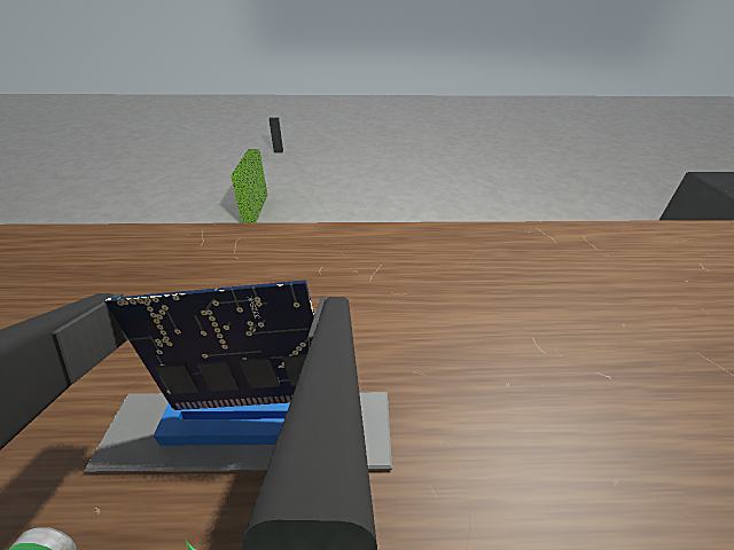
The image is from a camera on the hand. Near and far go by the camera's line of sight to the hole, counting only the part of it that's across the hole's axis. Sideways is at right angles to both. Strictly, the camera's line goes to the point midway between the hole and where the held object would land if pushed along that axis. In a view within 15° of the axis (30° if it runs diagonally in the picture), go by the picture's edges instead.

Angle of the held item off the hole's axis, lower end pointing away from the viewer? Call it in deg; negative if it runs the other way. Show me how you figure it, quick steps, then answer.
Lower end at (253, 403)
30 mm back along its center line: (225, 341)
If it were straight, that would be at (234, 348)
The difference has a component of 11.0 px away from the viewer
At about 2.35 px/mm, that's 11.0 / 2.35 = 4.7 mm
Its back end leans asin(4.7 / 30) = 9° that way, so its lower end points toward the viewer
Final answer: -9
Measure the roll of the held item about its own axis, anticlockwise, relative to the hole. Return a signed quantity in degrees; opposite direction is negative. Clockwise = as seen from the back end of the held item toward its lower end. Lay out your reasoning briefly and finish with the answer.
Across its lower end, its midline runs from (176, 408) to (332, 398)
Matched to the hole, that would run from (176, 410) to (332, 397)
So it's rolled about 1° clockwise
Final answer: -1
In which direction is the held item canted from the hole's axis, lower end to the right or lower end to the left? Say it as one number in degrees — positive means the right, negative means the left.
3
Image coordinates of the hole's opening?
(261, 414)
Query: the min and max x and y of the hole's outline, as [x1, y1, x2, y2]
[177, 410, 343, 419]
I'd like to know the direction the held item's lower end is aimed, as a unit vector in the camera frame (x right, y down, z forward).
[0.12, 0.84, 0.53]
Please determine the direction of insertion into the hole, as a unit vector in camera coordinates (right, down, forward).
[-0.01, 0.78, 0.62]
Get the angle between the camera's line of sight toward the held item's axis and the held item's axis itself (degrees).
44
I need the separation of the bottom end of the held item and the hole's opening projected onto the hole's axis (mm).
8.0
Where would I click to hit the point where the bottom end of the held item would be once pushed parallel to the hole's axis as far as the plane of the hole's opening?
(257, 415)
